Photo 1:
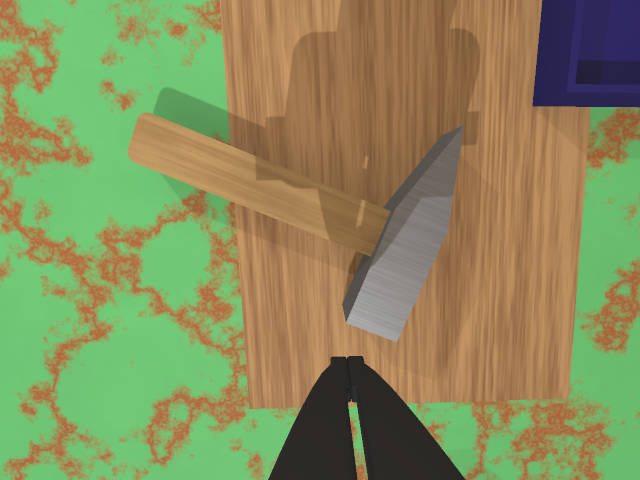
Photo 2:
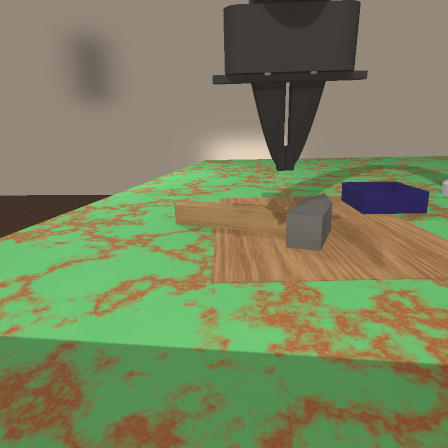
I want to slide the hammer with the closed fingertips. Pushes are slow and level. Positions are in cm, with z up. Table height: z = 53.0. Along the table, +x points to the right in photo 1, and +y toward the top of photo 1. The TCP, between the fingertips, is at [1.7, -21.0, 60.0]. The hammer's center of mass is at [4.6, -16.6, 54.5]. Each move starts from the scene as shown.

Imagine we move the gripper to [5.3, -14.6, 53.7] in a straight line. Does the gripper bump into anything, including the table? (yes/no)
yes

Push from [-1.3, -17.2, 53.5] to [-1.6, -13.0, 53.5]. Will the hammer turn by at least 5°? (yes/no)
yes

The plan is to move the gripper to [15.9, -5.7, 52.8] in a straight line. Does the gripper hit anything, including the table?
Yes.

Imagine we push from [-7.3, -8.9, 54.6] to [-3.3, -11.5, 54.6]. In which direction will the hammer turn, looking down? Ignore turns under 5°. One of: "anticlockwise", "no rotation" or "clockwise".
no rotation

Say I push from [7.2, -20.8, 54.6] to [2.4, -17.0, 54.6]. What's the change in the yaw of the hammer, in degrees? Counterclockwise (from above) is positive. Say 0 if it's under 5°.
-46

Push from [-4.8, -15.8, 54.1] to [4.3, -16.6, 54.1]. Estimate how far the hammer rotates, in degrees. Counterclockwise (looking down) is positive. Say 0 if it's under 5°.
-8

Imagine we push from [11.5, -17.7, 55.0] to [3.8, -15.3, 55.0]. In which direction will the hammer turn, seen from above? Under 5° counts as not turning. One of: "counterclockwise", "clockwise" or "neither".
counterclockwise

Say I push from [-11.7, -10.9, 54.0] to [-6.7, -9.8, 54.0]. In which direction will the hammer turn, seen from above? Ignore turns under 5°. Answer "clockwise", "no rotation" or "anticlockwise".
clockwise

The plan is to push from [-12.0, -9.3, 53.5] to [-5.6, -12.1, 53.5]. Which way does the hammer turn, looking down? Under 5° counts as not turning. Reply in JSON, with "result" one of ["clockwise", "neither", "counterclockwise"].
{"result": "neither"}

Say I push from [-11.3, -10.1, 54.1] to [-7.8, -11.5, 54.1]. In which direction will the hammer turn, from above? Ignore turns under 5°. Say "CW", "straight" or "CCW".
straight
